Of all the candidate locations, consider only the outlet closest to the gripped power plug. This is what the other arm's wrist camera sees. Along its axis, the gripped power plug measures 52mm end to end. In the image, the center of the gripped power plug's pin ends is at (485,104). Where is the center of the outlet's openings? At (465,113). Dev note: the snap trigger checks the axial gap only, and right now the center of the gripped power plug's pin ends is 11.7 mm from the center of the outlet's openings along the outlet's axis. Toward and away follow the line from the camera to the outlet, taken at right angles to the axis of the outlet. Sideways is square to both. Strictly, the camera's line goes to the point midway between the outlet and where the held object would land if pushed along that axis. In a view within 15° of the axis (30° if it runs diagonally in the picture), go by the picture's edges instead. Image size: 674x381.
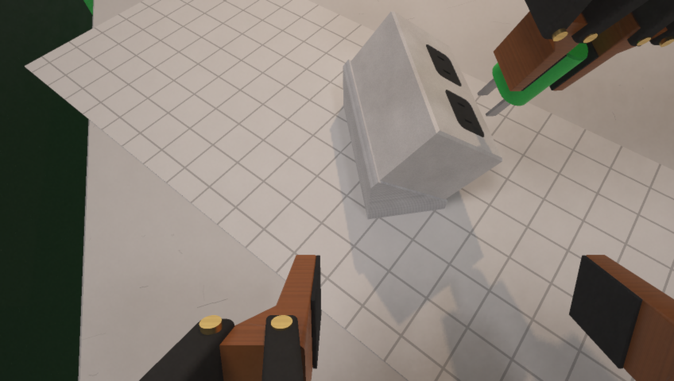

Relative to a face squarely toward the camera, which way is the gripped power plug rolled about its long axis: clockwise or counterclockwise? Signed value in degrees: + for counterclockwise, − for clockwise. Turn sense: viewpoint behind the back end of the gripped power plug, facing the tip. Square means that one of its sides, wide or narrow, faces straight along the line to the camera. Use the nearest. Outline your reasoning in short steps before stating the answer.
Across its tip, its midline runs from (481,93) to (490,116)
Square to the camera, that would run from (476,94) to (494,114)
So it's rolled about 29° clockwise
Answer: -29
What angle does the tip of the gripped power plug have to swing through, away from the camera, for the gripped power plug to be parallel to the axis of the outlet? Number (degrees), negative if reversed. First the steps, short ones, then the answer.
If it were straight, the gripped power plug would be seen about 73° from end-on
It's seen about 52° from end-on
Its back end leans 73 - 52 = 21° closer to the camera, so its tip points farther from the camera
Answer: -21
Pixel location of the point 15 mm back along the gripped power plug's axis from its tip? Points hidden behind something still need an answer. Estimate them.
(505,88)
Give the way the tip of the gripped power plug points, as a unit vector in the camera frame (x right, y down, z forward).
[-0.32, 0.36, 0.88]
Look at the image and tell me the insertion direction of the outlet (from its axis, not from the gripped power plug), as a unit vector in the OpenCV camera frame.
[-0.57, 0.51, 0.65]
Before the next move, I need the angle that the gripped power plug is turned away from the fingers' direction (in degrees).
0 deg
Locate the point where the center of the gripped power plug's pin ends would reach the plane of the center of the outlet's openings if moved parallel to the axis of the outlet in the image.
(468,118)
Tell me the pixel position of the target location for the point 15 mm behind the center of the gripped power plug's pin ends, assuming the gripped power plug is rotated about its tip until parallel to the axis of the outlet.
(510,85)
